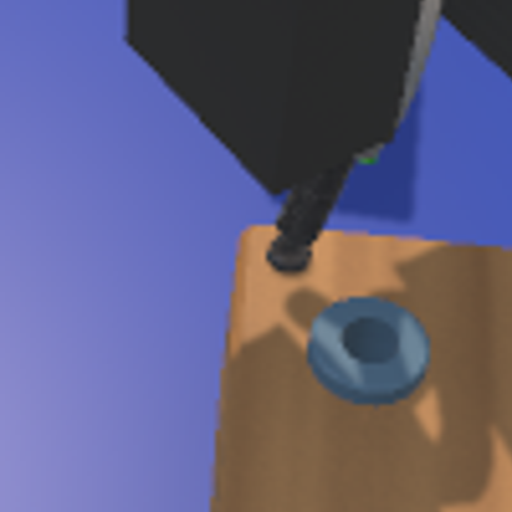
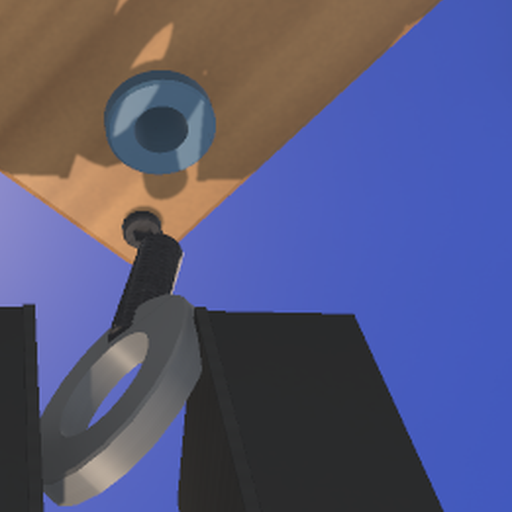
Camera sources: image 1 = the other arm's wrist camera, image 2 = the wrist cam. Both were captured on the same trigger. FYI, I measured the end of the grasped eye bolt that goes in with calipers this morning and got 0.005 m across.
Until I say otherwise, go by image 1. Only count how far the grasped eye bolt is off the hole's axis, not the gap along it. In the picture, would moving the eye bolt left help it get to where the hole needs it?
No
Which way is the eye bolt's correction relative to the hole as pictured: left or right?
Right
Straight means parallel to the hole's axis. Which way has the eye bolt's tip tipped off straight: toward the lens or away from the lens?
Toward the lens, by 12°.
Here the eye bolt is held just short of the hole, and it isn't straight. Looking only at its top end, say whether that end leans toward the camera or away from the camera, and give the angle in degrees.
Away from the camera, 12°
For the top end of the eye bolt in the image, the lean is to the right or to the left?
right
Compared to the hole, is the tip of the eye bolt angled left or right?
Left.
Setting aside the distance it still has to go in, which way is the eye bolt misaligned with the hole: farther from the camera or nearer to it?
Farther
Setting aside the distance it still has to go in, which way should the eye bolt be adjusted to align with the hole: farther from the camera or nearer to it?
Nearer
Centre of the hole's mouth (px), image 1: (370, 341)
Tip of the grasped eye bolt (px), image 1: (296, 230)
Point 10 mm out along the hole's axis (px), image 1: (385, 279)
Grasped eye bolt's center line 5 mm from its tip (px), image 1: (313, 194)
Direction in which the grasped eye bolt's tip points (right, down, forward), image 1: [-0.27, 0.73, 0.63]
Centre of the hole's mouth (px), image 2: (161, 129)
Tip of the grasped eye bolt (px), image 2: (161, 250)
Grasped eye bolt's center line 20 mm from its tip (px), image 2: (124, 365)
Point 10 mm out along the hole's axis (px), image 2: (173, 178)
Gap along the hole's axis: 4 mm
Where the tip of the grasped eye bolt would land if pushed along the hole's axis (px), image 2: (156, 227)
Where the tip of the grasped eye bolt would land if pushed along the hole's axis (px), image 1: (291, 258)
